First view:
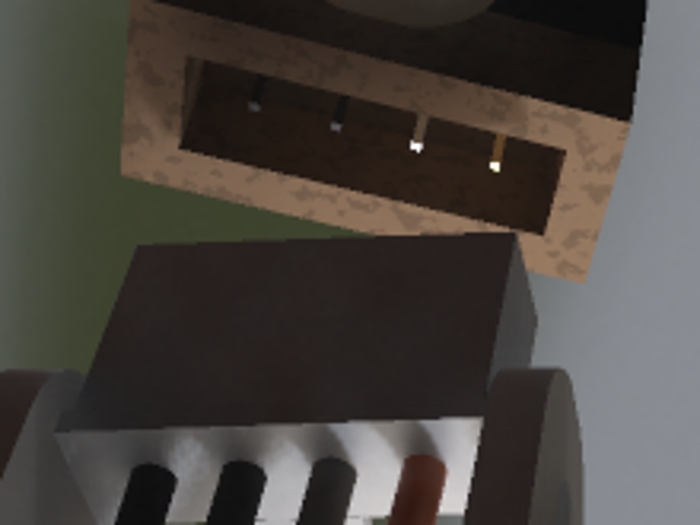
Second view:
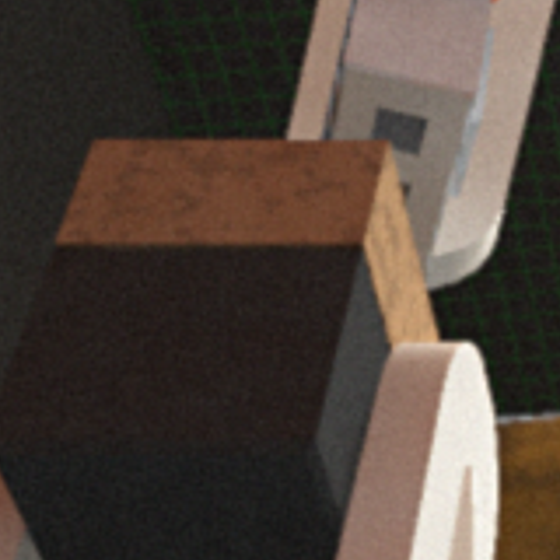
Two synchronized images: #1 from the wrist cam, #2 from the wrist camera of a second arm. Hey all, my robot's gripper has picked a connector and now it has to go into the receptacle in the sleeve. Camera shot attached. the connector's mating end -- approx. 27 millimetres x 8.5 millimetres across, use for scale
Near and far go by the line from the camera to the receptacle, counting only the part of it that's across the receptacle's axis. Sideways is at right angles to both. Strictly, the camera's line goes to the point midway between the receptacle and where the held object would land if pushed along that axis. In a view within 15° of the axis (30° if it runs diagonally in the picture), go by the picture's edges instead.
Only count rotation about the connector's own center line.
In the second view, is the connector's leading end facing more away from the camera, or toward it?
toward
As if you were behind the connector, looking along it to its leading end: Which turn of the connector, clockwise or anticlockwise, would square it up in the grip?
clockwise
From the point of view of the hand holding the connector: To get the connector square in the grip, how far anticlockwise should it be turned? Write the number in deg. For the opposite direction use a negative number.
-2
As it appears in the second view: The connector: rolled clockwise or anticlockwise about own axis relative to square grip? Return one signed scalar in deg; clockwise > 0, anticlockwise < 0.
2
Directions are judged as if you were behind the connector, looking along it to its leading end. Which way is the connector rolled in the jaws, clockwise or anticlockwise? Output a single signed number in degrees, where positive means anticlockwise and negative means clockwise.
2
